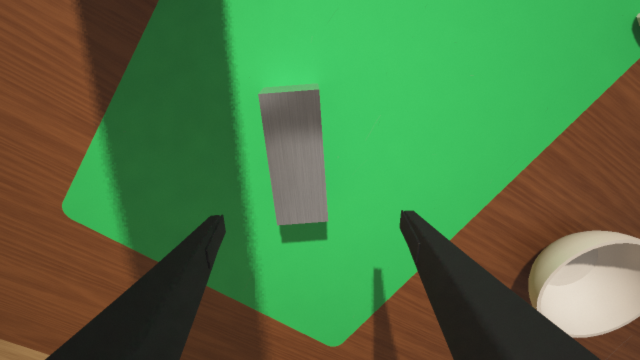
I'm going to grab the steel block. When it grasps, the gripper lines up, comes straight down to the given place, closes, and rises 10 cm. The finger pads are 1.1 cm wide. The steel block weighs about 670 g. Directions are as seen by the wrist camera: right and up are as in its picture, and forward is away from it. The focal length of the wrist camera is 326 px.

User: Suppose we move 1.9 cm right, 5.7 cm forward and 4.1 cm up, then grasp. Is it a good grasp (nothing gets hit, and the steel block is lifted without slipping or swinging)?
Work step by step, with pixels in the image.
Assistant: Open fingertips: [276, 154] and [407, 151]
Their height above the table: 0.6 cm
Way in: a finger hits the steel block at [273, 171].
Answer: No.

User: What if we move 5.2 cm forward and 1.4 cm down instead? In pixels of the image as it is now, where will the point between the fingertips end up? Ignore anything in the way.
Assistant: [314, 232]

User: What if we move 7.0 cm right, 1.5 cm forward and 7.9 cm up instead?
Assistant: [434, 80]

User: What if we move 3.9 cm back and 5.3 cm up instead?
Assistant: [310, 105]

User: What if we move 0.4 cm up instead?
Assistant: [312, 214]
